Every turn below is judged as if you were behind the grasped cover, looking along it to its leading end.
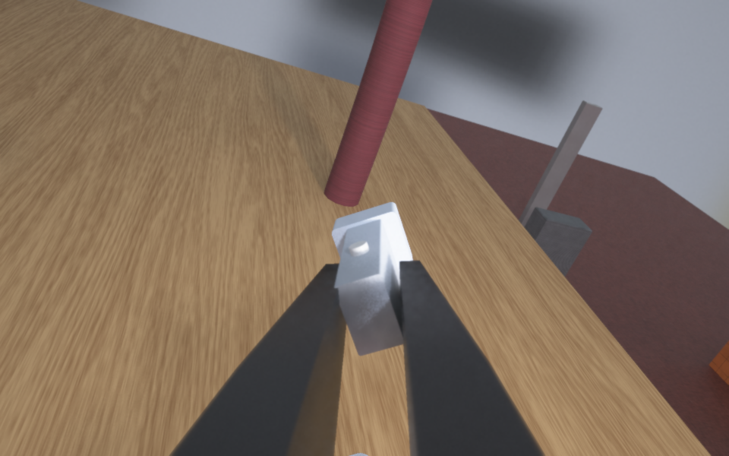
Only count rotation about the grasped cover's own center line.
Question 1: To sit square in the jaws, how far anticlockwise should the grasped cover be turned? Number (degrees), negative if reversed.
-15
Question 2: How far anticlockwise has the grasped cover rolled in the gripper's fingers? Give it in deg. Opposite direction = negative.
15
